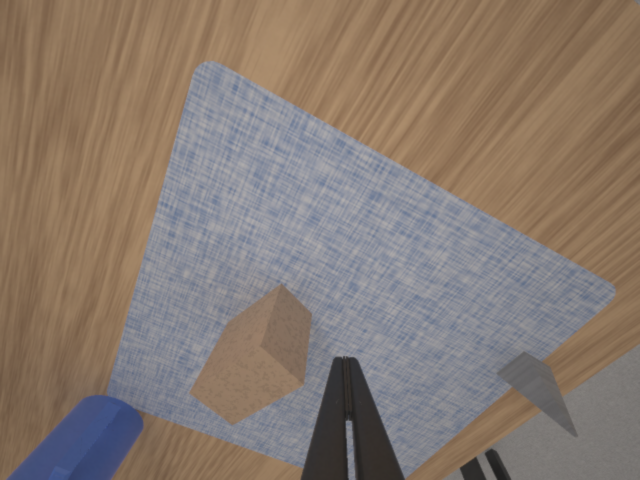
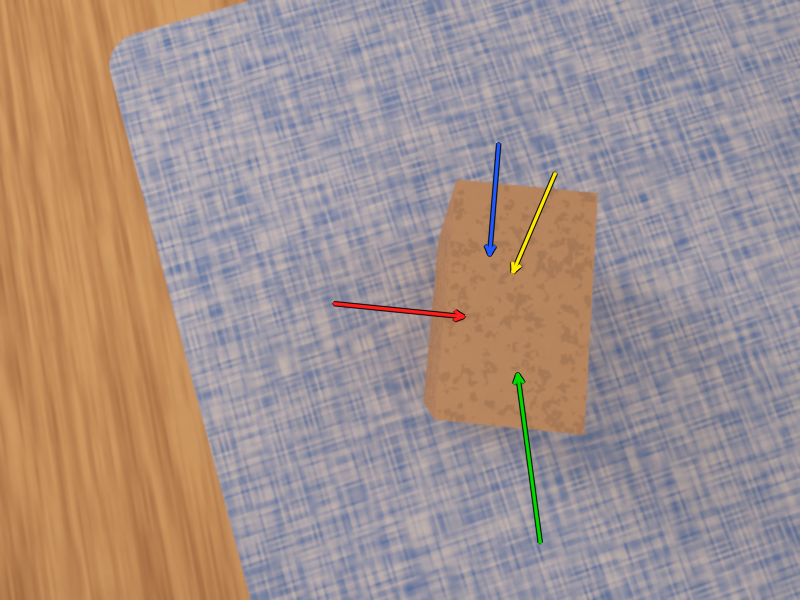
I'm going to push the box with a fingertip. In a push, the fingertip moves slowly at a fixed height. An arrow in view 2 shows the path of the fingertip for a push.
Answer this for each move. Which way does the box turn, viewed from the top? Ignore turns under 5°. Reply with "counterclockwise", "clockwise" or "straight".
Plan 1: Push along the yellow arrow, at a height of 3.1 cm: straight
